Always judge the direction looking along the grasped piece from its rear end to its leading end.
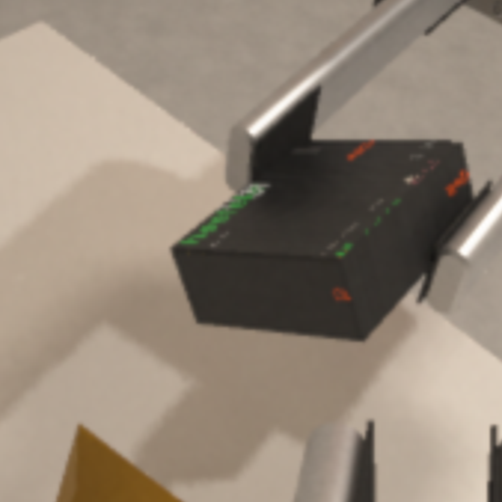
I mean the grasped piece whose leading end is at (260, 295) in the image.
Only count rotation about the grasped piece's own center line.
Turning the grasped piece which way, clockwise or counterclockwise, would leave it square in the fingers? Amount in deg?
31.2° counterclockwise
